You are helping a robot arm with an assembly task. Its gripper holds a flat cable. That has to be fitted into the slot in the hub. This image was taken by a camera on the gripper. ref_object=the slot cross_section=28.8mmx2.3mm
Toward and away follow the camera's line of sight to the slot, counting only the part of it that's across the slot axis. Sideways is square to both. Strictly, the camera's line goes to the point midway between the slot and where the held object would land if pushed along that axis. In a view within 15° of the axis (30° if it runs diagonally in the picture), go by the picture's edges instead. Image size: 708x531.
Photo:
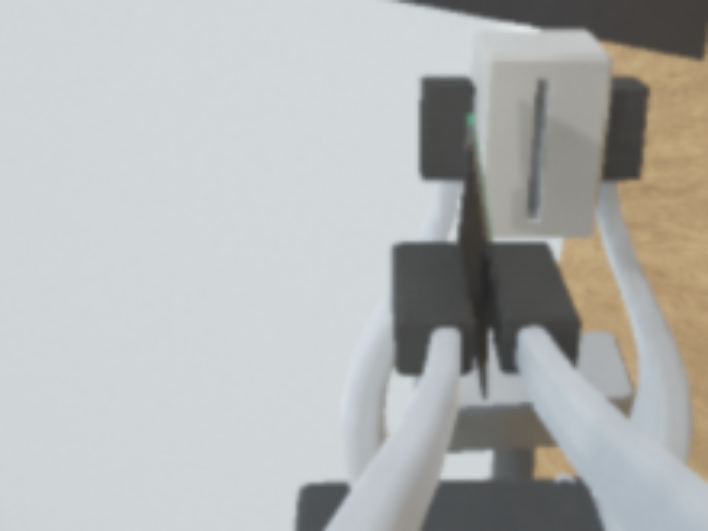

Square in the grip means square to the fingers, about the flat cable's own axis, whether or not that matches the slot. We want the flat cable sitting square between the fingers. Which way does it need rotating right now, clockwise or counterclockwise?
It needs rotating clockwise, by 11.0°.
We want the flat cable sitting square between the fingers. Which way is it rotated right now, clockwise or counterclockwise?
Right now it's rotated counterclockwise, by 11.0°.
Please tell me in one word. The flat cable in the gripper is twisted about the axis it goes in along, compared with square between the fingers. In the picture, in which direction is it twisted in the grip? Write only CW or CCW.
CCW
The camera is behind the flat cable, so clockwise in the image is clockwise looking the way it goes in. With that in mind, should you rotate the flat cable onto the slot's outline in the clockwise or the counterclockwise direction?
Rotate it in the clockwise direction.
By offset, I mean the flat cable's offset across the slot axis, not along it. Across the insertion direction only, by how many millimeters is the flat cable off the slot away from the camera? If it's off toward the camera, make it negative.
-4.7 mm
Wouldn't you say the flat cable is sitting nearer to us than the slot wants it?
Yes
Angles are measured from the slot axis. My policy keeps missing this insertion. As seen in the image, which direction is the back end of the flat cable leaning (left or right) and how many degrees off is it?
Left, 11.8 degrees
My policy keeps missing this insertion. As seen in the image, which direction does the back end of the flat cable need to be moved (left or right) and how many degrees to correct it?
Right, 11.8 degrees
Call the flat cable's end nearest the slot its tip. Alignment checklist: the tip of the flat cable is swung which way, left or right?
right
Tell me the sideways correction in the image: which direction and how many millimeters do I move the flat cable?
Right, 11.4 mm
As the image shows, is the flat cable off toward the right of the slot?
No
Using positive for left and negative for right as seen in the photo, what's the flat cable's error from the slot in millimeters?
+11.4 mm
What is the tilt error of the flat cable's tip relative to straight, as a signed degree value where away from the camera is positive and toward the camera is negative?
-2.9°
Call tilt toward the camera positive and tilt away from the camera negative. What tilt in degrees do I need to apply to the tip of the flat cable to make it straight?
-2.9°
